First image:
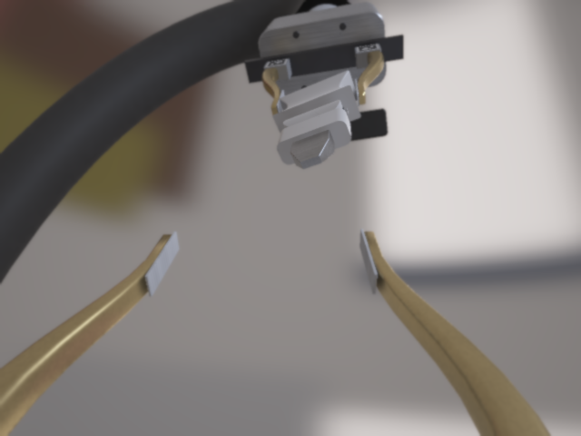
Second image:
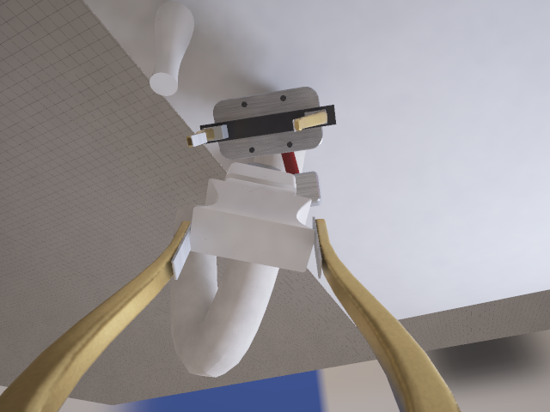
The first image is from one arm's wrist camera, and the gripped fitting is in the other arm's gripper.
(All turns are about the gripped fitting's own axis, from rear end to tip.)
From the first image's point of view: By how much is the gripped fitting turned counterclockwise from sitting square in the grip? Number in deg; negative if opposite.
13
